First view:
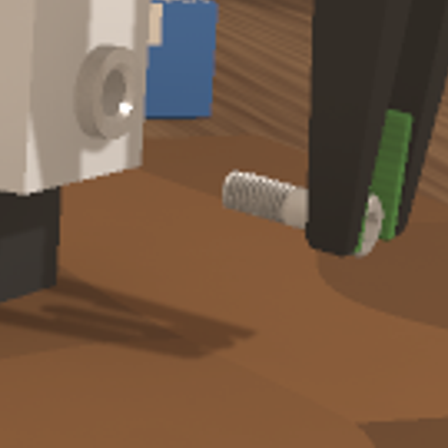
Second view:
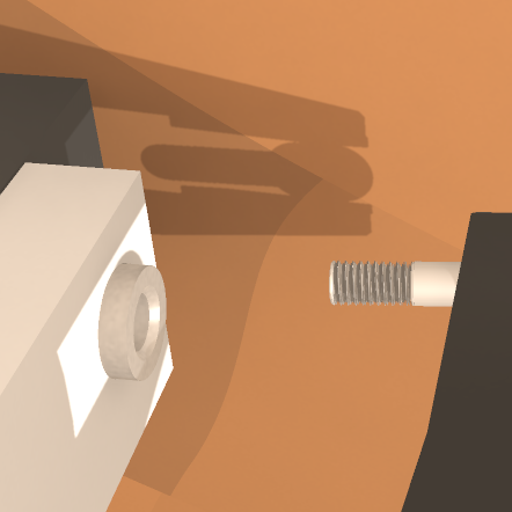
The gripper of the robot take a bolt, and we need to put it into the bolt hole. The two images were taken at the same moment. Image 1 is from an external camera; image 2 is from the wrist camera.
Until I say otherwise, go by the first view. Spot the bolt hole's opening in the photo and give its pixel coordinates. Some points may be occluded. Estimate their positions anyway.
(118, 93)
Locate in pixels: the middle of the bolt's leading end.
(230, 188)
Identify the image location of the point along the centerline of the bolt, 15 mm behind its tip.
(319, 213)
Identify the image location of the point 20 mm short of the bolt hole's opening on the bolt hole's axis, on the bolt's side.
(231, 111)
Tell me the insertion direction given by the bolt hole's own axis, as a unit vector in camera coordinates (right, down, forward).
[-0.86, -0.10, 0.50]
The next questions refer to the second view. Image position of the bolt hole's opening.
(147, 323)
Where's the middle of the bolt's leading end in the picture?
(331, 282)
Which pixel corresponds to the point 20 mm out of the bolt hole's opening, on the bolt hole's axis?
(305, 336)
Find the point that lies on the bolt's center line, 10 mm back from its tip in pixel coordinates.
(408, 283)
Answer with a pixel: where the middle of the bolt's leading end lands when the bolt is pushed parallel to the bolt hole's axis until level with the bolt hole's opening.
(175, 270)
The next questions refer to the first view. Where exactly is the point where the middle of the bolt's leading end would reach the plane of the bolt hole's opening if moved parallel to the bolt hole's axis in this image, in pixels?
(112, 168)
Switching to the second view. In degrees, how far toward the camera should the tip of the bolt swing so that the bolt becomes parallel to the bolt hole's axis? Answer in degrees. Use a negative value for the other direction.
-4
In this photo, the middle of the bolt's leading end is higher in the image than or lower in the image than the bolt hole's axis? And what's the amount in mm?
7.0 mm higher
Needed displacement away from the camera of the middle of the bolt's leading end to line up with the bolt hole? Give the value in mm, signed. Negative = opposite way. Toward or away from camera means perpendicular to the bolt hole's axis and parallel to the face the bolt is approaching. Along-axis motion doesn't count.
-9.3
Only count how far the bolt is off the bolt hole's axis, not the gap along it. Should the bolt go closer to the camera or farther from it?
Closer
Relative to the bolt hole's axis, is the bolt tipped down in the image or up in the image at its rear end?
Up
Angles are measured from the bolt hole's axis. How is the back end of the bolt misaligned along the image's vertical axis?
Tilted up
